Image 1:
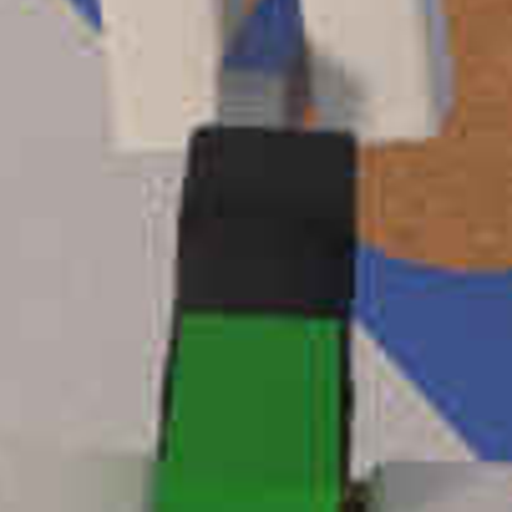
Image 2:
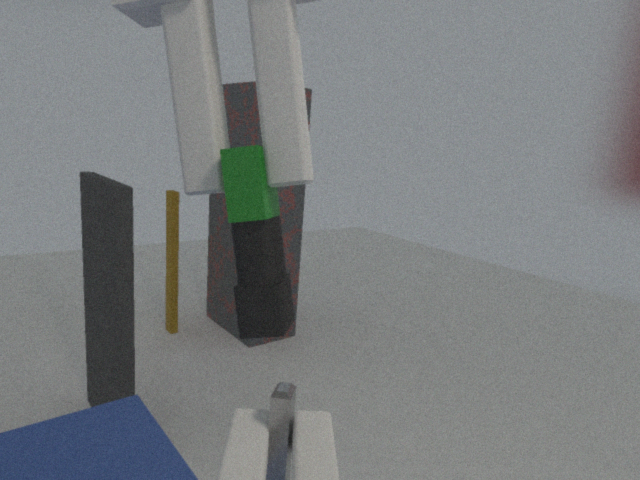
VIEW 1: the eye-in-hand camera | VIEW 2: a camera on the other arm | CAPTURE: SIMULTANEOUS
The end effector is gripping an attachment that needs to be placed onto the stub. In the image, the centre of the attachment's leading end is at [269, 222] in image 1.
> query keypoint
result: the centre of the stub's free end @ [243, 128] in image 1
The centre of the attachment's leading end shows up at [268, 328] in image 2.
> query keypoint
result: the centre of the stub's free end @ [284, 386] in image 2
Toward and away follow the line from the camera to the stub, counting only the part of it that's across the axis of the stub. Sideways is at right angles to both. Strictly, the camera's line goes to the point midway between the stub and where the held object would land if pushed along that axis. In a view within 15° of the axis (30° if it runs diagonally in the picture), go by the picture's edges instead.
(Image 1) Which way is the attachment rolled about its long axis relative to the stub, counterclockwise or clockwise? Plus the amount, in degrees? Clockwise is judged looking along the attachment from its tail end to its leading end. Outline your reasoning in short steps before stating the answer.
Across its leading end, its midline runs from [186, 219] to [351, 225]
Matched to the stub, that would run from [186, 219] to [351, 225]
So it's rolled about 0°
Final answer: 0°
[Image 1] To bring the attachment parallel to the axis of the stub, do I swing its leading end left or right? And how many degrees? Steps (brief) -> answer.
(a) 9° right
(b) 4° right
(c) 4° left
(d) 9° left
Leading end at [269, 222]
30 mm back along its center line: [255, 442]
If it were straight, that would be at [170, 436]
The difference has a component of 78.6 px right
At about 16.35 px/mm, that's 78.6 / 16.35 = 4.8 mm
Its tail end leans asin(4.8 / 30) = 9° that way, so its leading end points left
Final answer: a
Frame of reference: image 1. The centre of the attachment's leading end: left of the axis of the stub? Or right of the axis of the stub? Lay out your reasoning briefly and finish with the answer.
Leading end at [269, 222], stub at [243, 128]
Gap along the axis ≈ 15.9 mm
Pushed straight on, it lands at [308, 135]
Its miss has a component of 61.6 px right
Scale that way ≈ 12.41 px/mm
Offset = 61.6 / 12.41 = 5.0 mm
Final answer: Right
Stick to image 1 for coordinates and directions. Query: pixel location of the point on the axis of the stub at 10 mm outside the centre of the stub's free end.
[216, 180]
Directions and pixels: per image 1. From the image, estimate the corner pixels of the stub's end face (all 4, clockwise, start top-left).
[228, 92], [262, 96], [259, 163], [225, 159]
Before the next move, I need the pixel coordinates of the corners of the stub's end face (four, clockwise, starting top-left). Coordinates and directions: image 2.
[281, 381], [291, 383], [287, 392], [276, 390]
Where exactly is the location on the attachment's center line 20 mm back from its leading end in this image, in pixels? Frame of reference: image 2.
[260, 256]
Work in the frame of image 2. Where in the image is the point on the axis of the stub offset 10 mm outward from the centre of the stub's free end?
[286, 352]
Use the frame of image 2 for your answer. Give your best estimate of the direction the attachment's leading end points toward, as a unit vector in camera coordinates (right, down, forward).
[0.10, 0.99, 0.11]
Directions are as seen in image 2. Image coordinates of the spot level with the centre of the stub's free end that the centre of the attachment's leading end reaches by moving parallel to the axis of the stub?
[265, 384]
